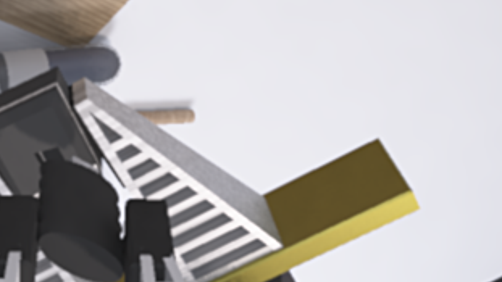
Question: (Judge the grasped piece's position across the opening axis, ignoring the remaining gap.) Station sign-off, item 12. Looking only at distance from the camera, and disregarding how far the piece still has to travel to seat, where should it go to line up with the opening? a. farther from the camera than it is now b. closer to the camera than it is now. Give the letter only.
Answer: a

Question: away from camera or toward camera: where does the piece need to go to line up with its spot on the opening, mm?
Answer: away from camera, 3.0 mm

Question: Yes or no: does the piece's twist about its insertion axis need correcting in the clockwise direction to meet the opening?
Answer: Yes

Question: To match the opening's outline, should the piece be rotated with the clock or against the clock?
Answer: with

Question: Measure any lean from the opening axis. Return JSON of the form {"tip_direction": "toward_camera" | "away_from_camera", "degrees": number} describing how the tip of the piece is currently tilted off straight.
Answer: {"tip_direction": "toward_camera", "degrees": 2}

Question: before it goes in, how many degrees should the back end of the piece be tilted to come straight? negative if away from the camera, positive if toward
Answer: +2°

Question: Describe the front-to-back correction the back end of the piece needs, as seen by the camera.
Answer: Leaning toward the camera

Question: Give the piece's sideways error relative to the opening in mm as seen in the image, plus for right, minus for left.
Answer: +5.1 mm

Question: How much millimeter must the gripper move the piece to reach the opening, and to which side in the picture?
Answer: 5.1 mm to the left

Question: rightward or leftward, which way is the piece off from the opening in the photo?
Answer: rightward
